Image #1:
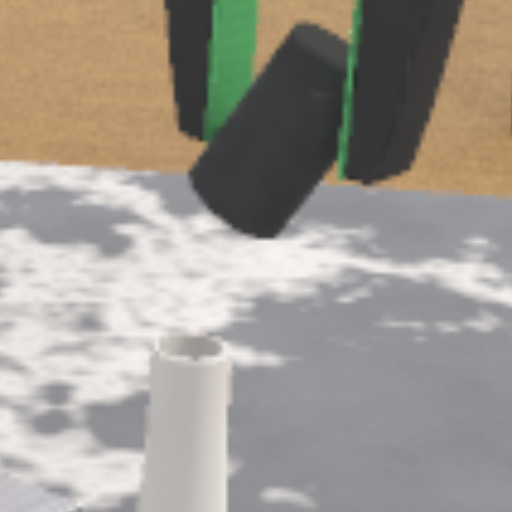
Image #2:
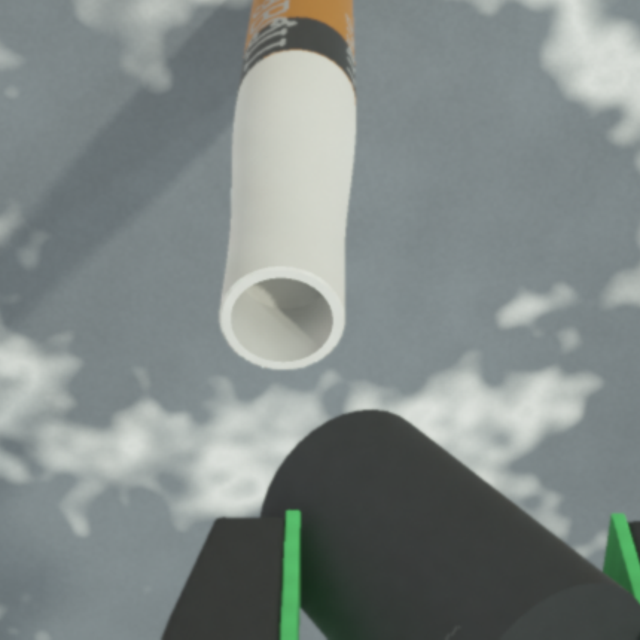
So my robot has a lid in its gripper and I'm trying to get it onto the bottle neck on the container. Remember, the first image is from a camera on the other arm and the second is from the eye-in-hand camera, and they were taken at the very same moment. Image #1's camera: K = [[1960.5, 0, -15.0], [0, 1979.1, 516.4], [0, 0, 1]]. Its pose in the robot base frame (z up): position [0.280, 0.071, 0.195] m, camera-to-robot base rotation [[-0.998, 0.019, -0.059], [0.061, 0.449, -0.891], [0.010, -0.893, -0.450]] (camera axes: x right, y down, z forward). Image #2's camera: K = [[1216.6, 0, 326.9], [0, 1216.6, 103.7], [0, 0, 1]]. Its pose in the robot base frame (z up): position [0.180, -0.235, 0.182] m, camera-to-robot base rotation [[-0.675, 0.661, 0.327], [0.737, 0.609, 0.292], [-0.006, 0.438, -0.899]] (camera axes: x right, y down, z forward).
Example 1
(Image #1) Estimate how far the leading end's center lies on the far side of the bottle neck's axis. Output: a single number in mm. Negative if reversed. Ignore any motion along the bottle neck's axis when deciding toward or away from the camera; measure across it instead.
-3.6
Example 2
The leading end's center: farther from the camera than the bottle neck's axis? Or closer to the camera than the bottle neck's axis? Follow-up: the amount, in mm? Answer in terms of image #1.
closer, 3.6 mm
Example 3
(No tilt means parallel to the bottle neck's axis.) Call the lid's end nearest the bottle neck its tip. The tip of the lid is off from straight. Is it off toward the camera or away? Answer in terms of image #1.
away
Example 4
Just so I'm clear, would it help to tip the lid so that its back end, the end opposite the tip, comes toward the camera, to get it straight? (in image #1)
No
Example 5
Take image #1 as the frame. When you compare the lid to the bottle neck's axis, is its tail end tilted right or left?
right
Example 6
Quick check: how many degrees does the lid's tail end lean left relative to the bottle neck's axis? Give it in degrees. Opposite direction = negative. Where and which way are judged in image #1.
-31
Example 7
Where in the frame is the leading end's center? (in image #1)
(234, 202)
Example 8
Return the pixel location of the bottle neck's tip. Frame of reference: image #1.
(191, 347)
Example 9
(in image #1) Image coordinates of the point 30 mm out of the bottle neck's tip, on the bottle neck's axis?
(204, 143)
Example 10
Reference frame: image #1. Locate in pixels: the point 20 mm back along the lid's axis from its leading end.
(319, 88)
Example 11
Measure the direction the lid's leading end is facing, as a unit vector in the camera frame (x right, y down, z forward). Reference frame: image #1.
[-0.50, 0.66, 0.57]
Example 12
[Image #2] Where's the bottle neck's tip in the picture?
(281, 320)
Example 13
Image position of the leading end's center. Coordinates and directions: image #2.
(346, 501)
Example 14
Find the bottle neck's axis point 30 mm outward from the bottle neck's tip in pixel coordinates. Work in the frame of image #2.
(265, 573)
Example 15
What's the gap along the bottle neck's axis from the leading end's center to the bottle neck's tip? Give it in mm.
23.0 mm
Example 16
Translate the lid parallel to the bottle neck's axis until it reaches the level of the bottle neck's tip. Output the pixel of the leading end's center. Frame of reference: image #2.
(344, 321)
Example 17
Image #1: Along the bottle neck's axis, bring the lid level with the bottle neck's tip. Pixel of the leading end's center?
(223, 358)
